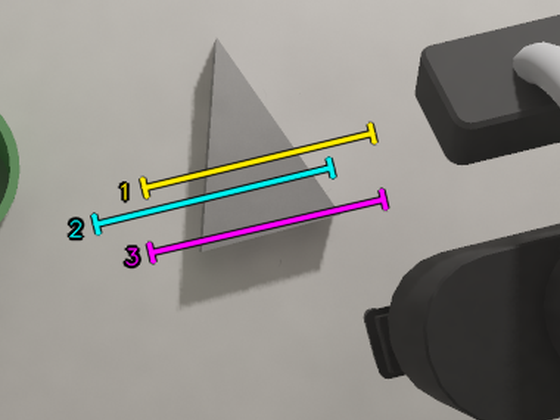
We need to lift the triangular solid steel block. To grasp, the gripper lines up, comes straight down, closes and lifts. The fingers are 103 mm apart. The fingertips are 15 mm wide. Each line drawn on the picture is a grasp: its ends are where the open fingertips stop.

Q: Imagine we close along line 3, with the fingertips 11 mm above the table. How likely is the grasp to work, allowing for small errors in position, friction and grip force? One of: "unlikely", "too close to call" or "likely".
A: likely
